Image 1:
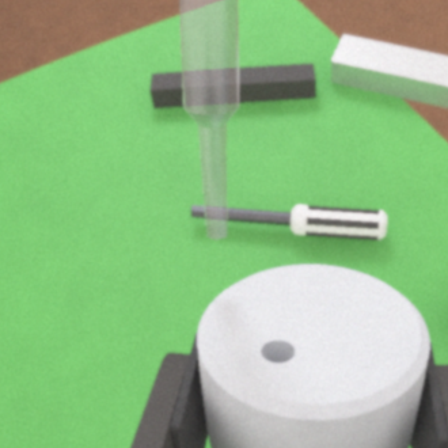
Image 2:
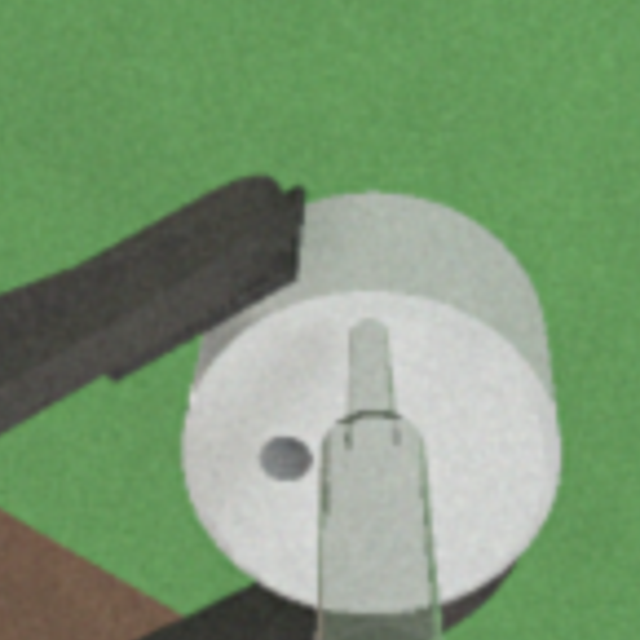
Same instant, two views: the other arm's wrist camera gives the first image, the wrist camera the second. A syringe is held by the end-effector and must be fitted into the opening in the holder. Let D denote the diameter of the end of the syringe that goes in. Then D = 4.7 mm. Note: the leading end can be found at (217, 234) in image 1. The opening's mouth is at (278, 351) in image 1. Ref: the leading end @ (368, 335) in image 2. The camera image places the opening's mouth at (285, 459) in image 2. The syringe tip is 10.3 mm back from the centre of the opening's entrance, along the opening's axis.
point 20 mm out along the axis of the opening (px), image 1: (278, 249)
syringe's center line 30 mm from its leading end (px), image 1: (210, 69)
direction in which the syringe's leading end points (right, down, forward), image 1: [-0.02, 0.94, 0.34]
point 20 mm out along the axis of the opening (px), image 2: (274, 567)
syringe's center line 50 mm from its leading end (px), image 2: (379, 630)
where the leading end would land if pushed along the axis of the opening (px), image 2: (370, 287)
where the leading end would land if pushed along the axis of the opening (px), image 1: (219, 280)

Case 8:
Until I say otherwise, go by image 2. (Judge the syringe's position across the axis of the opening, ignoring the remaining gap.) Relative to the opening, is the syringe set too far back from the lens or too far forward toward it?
Too far forward toward the lens, 20.7 mm.

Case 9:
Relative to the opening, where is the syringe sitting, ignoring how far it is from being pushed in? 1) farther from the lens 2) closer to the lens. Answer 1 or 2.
2

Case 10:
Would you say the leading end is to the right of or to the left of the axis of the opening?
right

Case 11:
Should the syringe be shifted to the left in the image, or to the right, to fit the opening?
It should be shifted to the left.

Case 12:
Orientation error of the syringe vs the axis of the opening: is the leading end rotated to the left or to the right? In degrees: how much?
left, 2°

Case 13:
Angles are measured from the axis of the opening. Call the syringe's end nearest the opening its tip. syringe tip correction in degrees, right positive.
2

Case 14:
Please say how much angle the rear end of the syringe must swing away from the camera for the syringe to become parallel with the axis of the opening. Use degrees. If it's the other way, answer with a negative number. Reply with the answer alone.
2

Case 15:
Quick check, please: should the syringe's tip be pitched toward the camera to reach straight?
Yes

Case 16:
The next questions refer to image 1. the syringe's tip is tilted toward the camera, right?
yes
